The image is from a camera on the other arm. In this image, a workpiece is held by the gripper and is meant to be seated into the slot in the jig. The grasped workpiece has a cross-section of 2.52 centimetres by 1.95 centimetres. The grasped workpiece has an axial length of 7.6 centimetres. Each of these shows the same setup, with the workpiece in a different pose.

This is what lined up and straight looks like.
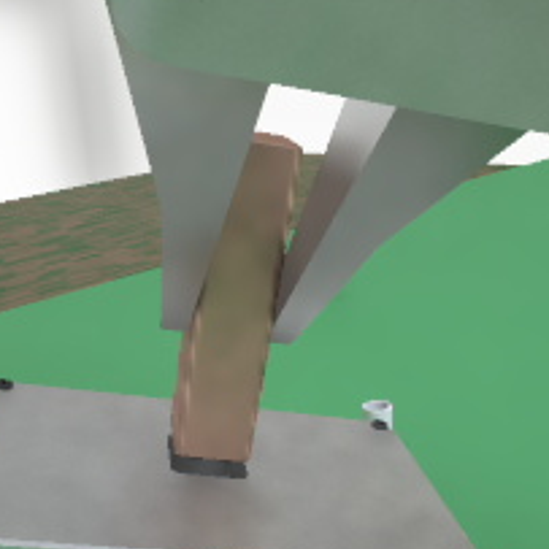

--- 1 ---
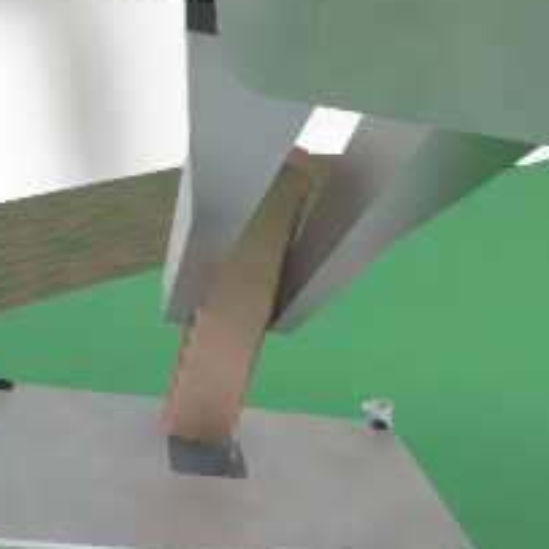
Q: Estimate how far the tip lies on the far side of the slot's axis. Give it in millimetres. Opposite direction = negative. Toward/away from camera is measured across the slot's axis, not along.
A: +18.5

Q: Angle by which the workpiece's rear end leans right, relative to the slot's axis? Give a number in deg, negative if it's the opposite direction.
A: +7.2

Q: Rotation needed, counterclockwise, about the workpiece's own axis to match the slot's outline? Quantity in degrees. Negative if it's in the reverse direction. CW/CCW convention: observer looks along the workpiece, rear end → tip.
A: +4.5

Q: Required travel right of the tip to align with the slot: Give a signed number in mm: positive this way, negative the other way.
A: +3.9

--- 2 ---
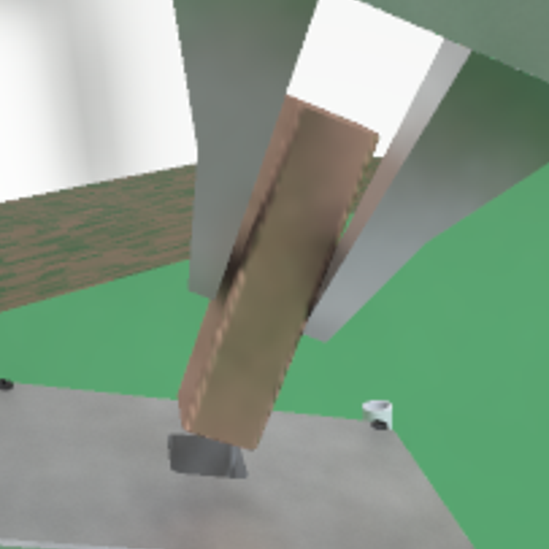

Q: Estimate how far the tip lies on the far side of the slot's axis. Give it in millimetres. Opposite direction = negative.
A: -8.9

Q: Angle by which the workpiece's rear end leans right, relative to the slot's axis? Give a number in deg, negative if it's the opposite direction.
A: +10.9

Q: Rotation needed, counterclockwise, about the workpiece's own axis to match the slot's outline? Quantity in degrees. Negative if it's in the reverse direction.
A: +0.3

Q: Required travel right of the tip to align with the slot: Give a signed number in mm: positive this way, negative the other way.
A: -1.0

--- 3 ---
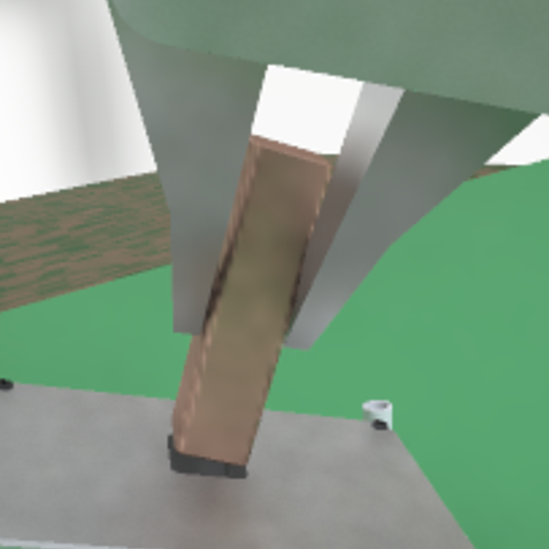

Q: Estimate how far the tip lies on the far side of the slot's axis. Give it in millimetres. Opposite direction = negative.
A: +2.6

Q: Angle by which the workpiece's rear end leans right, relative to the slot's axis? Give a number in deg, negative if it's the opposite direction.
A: +6.2

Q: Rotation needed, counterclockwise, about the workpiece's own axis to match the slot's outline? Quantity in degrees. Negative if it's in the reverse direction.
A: +0.4

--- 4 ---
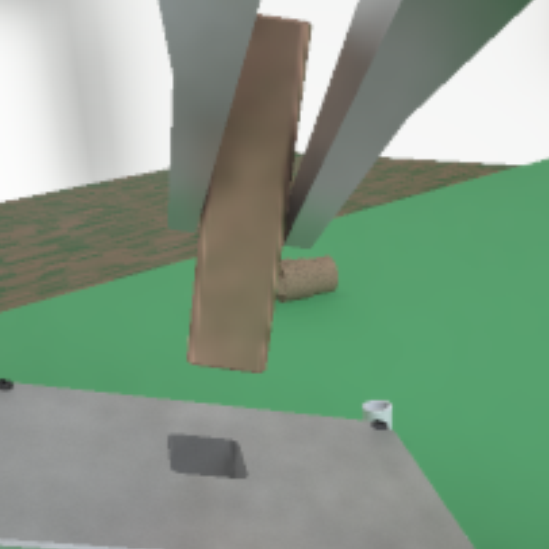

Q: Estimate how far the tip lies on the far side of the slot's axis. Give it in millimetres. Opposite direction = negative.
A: +1.2

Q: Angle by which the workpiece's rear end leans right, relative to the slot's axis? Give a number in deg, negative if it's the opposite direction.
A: -2.1

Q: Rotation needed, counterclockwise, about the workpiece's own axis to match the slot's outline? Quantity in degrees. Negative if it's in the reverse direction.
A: +8.2

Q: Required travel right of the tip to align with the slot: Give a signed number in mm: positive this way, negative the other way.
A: -1.5

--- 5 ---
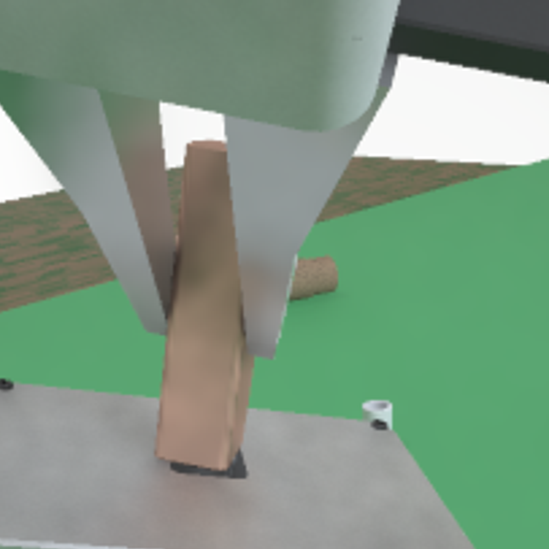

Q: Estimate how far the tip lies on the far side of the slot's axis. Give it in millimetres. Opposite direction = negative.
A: +1.6

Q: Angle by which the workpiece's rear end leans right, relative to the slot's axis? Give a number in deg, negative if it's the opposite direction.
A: -1.2

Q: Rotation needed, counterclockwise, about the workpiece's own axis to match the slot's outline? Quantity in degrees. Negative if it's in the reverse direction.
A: +18.0

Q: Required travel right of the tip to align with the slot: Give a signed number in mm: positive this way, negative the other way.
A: +1.9

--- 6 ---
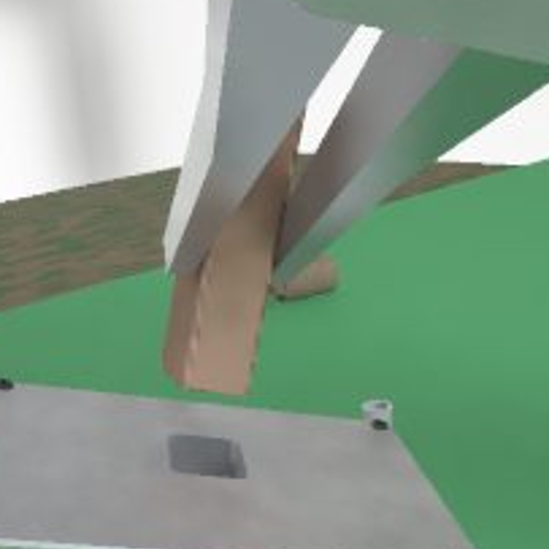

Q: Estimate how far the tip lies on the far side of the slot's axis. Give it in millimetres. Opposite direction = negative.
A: +18.6

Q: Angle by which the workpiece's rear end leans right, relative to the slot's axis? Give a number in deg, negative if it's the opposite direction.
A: +2.5

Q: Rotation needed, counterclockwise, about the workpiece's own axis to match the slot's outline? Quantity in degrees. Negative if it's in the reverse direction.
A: -11.7

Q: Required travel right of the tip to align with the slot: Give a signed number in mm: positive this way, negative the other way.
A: +3.8
